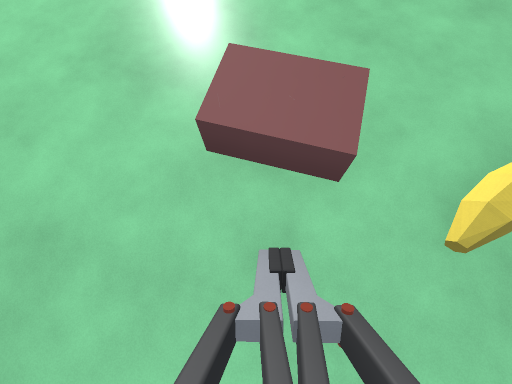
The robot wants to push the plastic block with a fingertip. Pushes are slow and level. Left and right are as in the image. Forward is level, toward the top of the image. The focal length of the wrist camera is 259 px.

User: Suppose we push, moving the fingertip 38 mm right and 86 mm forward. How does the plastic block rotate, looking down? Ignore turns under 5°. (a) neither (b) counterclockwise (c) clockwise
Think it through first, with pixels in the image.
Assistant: The push goes from (279, 257) to (330, 127).
In the image, it goes mostly up.
The center of mass is at (283, 112). Projected to the push's height, it's at (282, 124).
The push's line passes right of the center of mass.
Pushing up, right of the center of mass, turns it counterclockwise.
Answer: b

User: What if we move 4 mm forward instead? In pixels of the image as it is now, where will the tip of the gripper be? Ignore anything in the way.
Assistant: (278, 249)
